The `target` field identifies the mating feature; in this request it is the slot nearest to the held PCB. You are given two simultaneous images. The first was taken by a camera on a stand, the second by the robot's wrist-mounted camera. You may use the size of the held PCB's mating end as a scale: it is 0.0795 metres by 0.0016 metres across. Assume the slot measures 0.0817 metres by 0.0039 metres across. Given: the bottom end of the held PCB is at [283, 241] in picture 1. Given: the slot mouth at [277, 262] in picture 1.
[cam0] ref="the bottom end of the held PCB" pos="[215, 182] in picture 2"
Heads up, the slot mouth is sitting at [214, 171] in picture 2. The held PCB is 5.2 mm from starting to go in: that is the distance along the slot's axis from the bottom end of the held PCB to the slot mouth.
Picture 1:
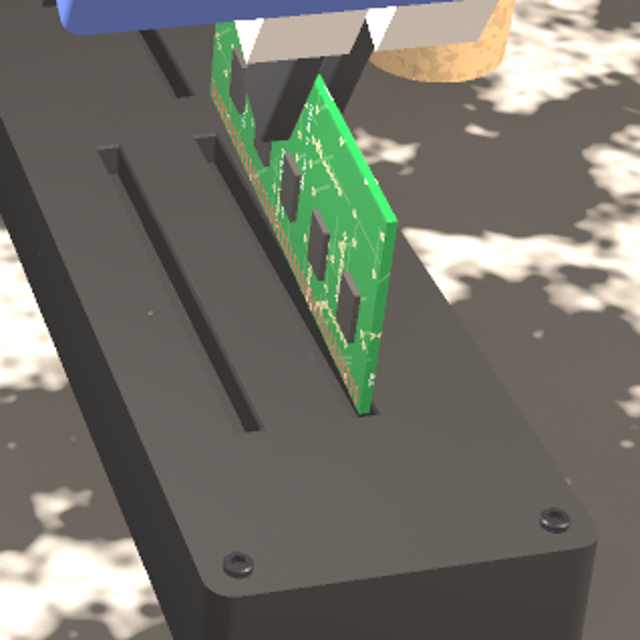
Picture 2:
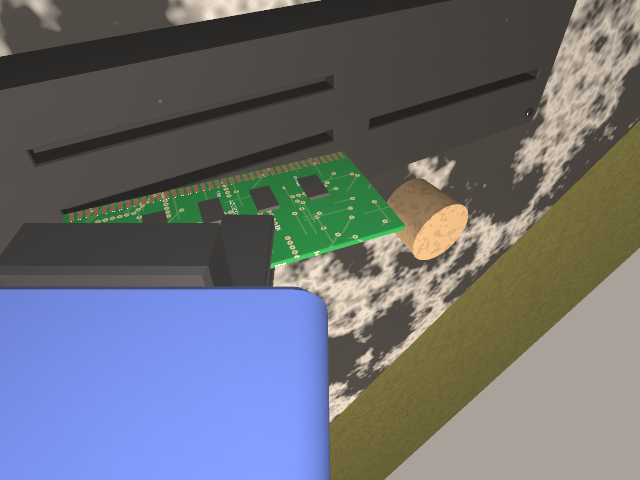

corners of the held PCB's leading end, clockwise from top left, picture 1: [212, 100], [221, 99], [365, 405], [355, 406]
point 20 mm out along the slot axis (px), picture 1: [285, 159]
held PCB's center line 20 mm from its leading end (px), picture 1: [293, 145]
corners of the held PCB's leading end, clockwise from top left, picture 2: [70, 212], [337, 152], [337, 156], [73, 217]
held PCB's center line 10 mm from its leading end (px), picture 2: [223, 201]
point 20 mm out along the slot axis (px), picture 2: [239, 208]
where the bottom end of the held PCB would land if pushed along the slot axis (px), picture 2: [209, 173]
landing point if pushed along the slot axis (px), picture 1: [281, 267]
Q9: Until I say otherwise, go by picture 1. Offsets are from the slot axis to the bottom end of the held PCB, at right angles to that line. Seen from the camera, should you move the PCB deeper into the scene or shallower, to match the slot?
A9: Deeper
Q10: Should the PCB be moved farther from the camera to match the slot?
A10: Yes
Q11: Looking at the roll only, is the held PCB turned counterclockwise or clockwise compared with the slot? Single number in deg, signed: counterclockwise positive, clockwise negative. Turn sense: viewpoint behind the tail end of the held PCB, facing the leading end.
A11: 0
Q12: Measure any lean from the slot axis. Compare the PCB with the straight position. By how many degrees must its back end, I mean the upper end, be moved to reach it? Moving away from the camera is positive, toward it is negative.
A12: +7°
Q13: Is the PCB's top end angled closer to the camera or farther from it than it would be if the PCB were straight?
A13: It's angled closer to the camera.
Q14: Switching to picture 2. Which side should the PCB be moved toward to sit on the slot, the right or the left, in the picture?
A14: right
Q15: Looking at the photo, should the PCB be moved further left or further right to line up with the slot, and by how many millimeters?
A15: Further right, 1.5 mm
